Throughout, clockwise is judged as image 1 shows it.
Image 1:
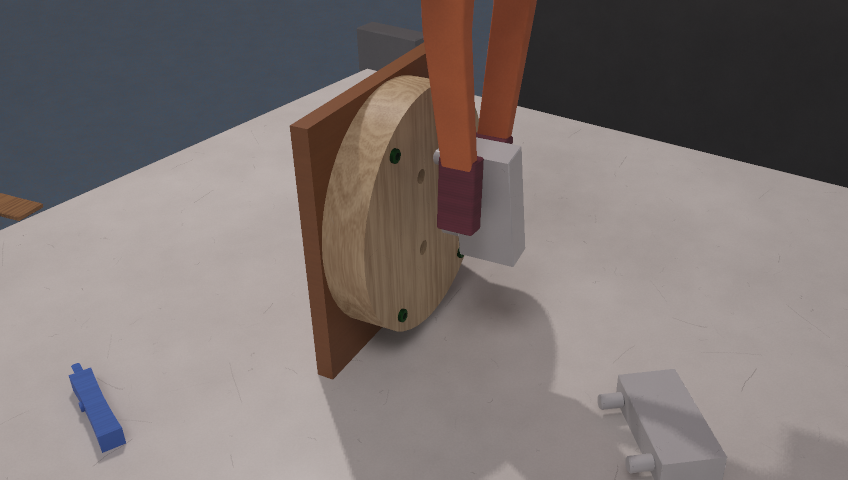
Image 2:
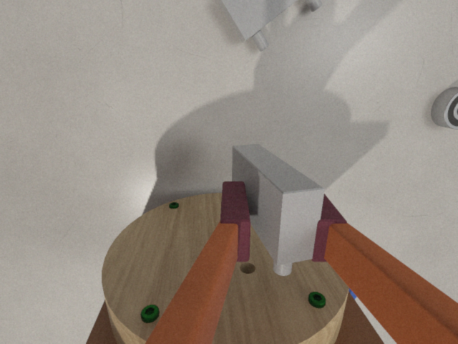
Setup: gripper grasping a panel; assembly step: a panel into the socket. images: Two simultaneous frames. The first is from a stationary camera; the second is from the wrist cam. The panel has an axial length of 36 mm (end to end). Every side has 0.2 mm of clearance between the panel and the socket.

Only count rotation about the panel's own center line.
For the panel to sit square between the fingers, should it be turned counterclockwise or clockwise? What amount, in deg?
clockwise, 15°
